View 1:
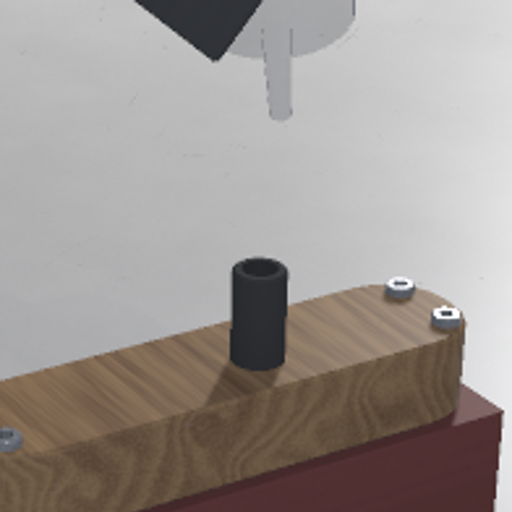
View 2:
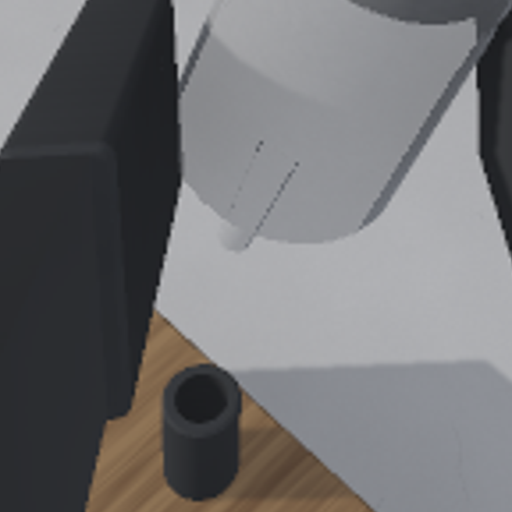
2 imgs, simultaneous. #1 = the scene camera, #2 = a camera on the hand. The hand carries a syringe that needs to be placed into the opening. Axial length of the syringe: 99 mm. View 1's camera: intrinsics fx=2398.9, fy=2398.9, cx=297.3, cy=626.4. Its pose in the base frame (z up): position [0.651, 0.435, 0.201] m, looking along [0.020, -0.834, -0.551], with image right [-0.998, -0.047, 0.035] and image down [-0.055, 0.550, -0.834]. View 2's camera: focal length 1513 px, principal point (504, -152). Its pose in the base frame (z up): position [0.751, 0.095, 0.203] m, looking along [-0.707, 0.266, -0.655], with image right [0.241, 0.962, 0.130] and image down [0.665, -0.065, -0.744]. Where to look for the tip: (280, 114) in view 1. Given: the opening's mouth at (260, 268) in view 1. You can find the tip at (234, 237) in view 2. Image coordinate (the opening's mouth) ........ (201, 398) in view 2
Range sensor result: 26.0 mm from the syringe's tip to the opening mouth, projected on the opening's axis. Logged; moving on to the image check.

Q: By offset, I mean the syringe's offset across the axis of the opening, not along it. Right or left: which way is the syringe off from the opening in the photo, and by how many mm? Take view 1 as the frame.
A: Right, 2 mm
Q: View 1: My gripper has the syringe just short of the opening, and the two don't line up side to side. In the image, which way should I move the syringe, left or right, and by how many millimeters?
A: Left, 2 mm
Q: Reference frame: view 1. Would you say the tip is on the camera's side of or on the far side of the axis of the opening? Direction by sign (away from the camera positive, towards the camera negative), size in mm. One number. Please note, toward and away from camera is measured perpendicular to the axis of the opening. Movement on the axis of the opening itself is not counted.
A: -4
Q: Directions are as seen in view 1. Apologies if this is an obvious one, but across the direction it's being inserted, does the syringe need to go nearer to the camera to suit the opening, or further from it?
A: further
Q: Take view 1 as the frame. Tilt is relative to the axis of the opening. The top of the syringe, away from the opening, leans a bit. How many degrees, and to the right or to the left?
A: 4° to the left
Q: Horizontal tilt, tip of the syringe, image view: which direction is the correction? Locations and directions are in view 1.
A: Left
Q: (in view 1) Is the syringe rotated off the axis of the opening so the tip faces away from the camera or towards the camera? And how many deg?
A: away, 15°
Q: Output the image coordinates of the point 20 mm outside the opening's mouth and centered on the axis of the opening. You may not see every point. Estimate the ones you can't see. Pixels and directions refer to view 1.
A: (263, 143)
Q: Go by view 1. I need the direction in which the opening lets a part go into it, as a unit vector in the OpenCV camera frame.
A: [-0.03, 0.83, 0.55]
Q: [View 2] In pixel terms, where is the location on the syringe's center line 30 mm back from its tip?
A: (332, 53)
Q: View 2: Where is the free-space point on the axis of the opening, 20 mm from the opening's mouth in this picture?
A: (201, 297)
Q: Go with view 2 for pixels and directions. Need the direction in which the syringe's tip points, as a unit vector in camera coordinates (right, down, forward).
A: [-0.39, 0.69, 0.61]
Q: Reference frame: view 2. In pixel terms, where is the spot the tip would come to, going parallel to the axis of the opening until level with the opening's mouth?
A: (231, 372)
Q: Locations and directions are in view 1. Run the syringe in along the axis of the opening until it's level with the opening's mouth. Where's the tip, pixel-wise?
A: (275, 279)
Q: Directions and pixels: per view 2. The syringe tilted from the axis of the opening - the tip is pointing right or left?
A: left
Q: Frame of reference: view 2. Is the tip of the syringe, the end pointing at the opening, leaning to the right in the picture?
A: No
